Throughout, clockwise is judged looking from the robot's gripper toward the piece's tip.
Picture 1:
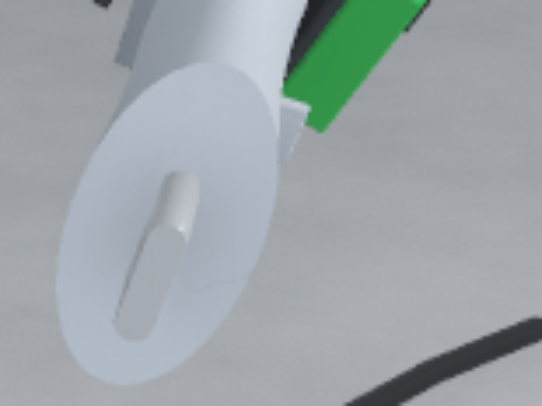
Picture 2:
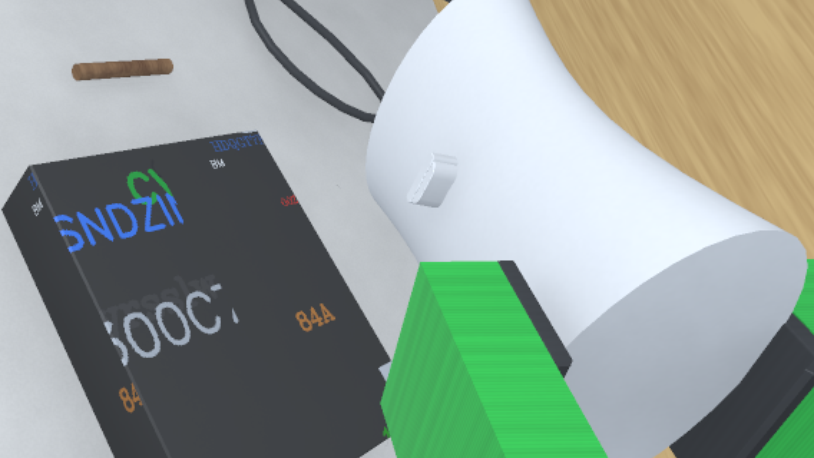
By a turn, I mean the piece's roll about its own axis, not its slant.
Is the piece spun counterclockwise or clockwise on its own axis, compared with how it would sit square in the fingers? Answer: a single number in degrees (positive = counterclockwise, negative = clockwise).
-13
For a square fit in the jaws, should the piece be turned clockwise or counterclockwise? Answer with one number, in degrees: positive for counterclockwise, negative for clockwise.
13
